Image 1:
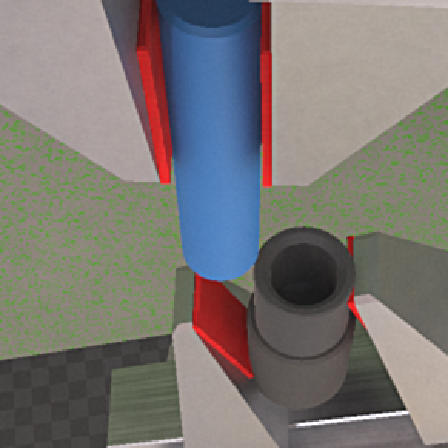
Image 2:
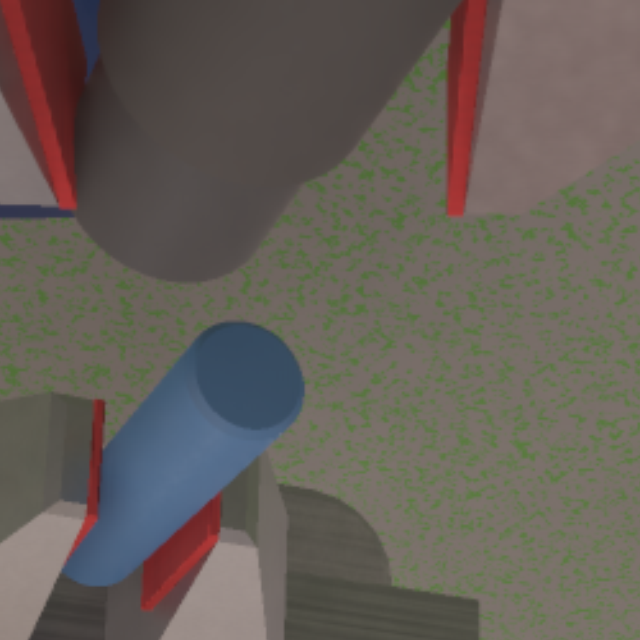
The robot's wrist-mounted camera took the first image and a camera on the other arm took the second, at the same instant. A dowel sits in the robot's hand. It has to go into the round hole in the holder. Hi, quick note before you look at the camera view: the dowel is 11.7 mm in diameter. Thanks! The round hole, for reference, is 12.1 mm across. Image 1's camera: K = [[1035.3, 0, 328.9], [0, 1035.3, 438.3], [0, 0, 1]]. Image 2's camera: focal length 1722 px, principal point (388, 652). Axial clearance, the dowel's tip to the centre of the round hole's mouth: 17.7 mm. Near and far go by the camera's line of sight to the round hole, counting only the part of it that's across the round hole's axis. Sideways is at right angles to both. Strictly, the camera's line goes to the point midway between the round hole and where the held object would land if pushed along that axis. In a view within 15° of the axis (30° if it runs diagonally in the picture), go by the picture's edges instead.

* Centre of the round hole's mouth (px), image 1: (304, 270)
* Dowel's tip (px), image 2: (248, 377)

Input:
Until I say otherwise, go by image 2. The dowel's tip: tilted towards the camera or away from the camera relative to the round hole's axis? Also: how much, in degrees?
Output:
Towards, 2°
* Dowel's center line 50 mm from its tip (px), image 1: (211, 6)
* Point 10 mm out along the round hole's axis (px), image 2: (132, 245)
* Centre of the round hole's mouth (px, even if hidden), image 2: (166, 185)
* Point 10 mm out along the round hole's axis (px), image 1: (306, 241)
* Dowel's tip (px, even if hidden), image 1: (220, 249)
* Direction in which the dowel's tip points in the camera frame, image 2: [0.42, -0.23, -0.88]
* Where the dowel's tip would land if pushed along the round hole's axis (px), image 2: (319, 287)

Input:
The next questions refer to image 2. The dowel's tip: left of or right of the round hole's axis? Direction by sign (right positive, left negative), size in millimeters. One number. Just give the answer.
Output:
14.7

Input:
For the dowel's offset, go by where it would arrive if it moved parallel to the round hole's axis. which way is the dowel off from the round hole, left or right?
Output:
right
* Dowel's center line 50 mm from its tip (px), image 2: (97, 535)
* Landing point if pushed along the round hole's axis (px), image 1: (225, 300)

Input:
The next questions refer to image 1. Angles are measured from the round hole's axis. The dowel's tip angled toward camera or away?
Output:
toward

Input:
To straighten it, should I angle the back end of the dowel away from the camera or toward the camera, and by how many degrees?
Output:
Toward the camera, 3 degrees
